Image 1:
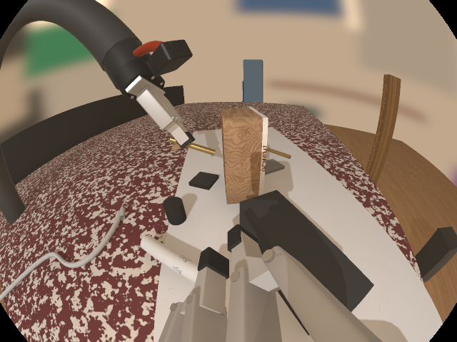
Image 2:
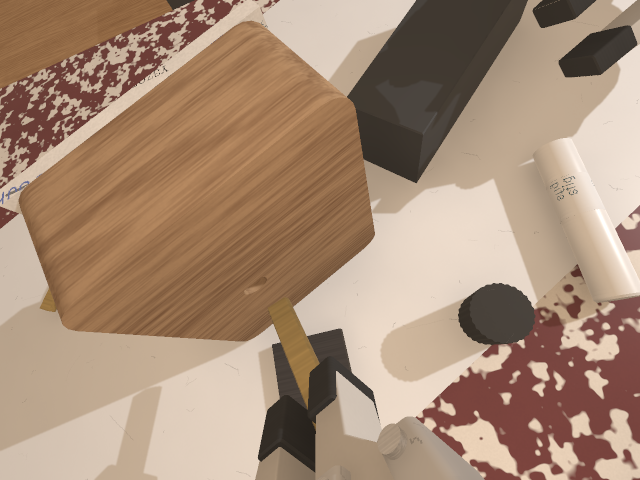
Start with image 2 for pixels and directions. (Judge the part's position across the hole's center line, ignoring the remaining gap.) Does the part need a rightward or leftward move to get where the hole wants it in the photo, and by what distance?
Leftward, 2.8 mm
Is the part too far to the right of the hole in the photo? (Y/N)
Y
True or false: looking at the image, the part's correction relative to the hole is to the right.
False
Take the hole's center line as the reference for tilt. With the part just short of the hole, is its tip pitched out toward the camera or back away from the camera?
Back away from the camera
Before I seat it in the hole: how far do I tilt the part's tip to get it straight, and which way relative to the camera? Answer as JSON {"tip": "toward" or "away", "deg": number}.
{"tip": "toward", "deg": 19.4}
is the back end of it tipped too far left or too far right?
left
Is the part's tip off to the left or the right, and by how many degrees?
The right, 9.3°
